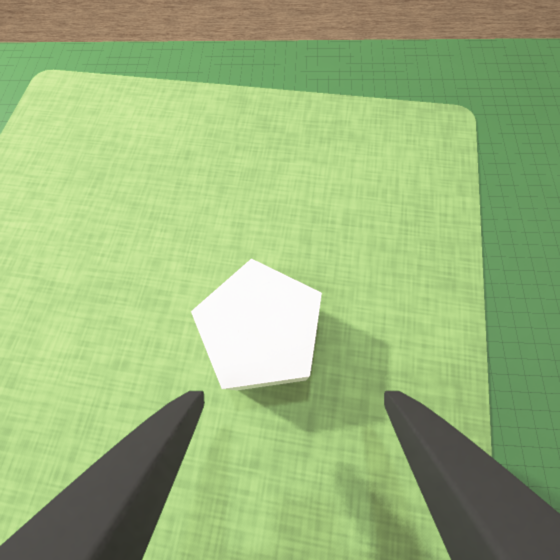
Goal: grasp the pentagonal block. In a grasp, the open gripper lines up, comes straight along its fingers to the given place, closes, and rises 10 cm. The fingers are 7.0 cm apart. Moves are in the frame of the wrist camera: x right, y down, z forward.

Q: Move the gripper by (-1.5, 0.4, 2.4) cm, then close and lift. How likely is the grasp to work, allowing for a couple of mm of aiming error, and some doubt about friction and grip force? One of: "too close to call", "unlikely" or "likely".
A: unlikely
